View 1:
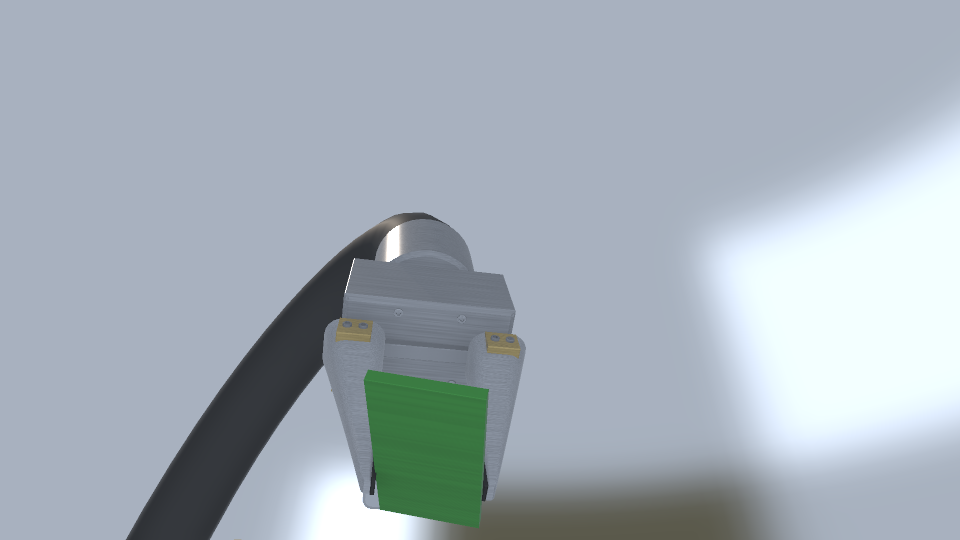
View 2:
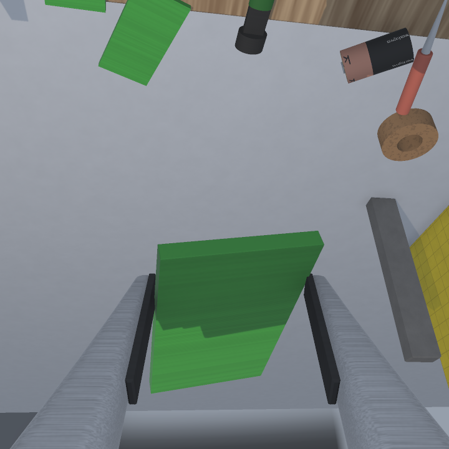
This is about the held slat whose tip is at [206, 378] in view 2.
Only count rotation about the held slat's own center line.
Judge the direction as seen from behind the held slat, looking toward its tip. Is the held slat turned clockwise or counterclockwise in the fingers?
counterclockwise
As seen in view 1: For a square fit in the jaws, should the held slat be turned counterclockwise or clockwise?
counterclockwise
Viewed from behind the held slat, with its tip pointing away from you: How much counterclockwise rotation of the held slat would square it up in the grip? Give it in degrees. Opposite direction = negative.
-13
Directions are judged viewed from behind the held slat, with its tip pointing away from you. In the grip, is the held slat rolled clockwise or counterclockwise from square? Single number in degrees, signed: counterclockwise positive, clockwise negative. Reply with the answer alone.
+13
